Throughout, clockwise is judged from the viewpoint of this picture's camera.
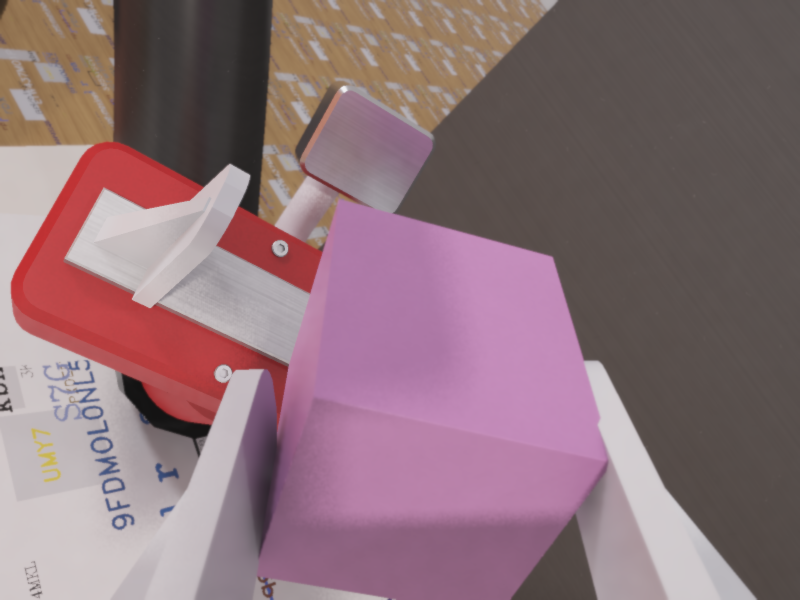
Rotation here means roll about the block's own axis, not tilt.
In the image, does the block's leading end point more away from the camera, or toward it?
away
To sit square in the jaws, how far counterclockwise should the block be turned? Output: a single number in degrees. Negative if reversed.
19
